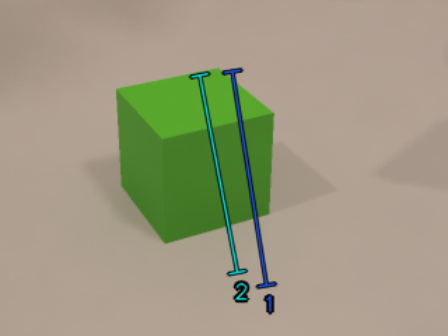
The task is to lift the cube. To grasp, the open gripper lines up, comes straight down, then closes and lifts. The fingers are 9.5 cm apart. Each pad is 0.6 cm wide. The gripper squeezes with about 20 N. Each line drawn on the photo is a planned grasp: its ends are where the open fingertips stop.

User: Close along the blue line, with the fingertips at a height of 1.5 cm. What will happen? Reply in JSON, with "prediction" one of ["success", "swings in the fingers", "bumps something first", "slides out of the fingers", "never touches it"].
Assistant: {"prediction": "success"}
